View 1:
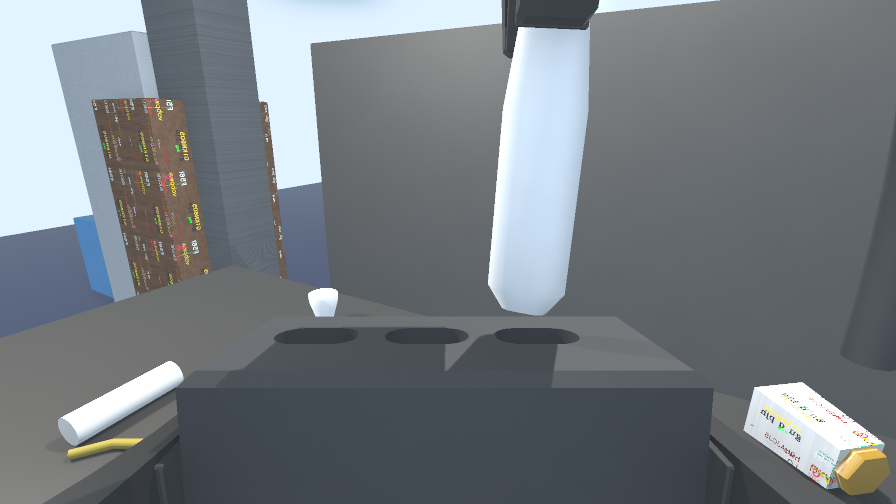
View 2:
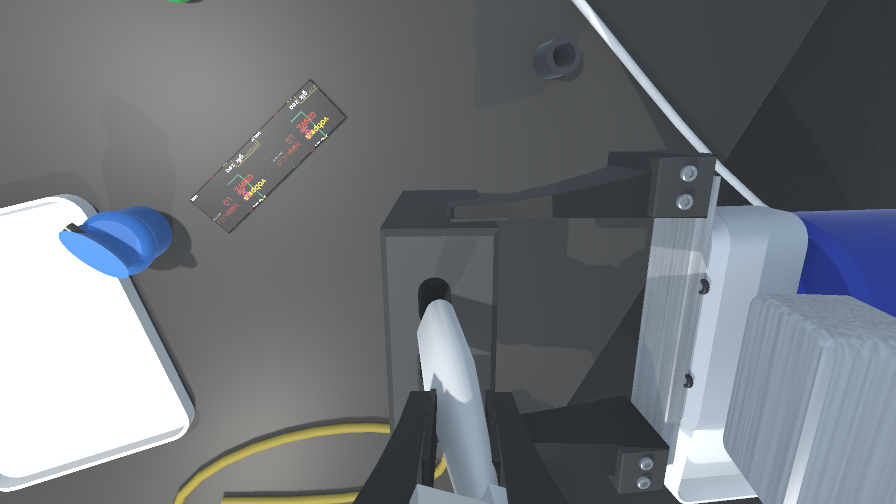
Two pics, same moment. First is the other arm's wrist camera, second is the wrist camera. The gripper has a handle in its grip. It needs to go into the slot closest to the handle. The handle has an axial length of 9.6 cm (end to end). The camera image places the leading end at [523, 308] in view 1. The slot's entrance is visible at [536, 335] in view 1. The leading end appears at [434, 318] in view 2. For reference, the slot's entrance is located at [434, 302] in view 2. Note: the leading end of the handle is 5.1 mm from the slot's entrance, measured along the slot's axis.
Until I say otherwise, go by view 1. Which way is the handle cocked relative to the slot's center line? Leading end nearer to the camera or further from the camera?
further

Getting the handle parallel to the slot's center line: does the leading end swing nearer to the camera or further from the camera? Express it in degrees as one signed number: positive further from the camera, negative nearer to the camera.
-5.2

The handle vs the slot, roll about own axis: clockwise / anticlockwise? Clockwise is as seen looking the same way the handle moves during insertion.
clockwise

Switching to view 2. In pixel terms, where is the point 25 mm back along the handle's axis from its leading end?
[444, 357]

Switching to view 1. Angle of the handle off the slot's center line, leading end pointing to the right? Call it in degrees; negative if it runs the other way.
-4.5

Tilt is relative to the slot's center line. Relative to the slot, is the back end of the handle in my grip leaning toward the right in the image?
Yes

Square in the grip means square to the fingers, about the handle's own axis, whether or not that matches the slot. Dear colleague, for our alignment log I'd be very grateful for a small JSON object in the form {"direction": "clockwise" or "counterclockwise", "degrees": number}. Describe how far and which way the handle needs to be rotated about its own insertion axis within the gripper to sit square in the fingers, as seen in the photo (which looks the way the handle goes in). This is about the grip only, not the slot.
{"direction": "counterclockwise", "degrees": 22.6}

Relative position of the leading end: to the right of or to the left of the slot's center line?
left

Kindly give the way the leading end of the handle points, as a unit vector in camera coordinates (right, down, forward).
[-0.06, 0.97, 0.23]

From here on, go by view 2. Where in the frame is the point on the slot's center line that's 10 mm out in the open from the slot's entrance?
[434, 317]

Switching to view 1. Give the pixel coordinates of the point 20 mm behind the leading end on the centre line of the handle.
[534, 200]

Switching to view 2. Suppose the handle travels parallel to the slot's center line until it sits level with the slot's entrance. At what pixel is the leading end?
[434, 310]

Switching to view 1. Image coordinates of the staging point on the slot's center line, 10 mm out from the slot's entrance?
[537, 282]

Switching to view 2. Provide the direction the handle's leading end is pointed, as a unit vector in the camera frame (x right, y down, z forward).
[-0.11, -0.22, 0.97]

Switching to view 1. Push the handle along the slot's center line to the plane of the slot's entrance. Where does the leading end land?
[522, 335]
